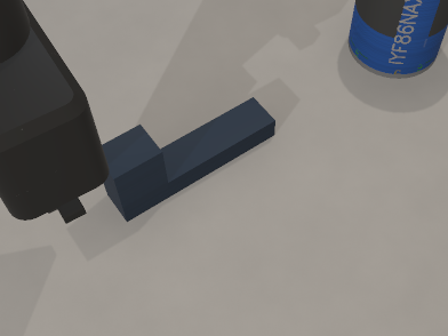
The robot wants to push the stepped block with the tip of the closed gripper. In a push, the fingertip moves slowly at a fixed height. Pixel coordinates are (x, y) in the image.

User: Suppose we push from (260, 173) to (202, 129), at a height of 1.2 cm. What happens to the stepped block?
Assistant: It slides, and turns counterclockwise by about 30° (seen from above).
